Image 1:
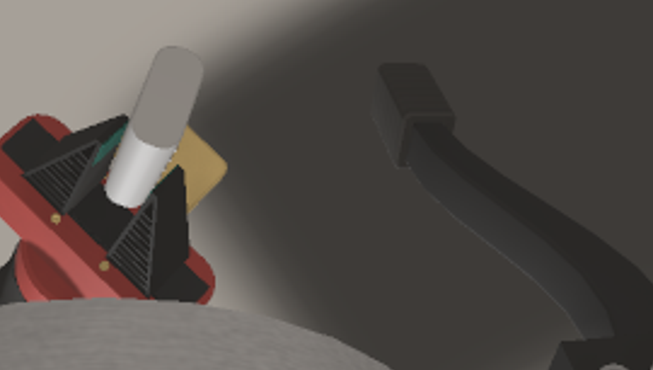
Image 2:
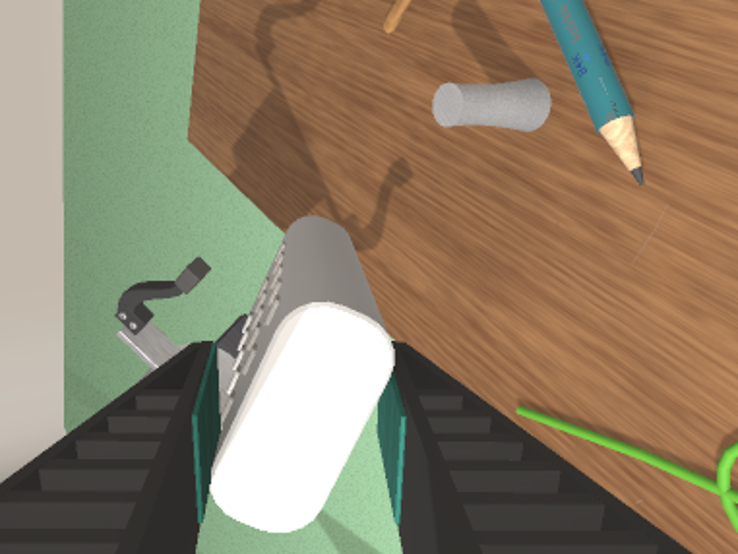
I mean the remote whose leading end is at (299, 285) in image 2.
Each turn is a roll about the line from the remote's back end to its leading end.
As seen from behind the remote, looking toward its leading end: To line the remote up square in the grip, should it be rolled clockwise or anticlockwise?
Anticlockwise

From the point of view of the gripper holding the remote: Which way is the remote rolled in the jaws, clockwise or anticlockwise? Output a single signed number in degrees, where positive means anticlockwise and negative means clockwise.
-24
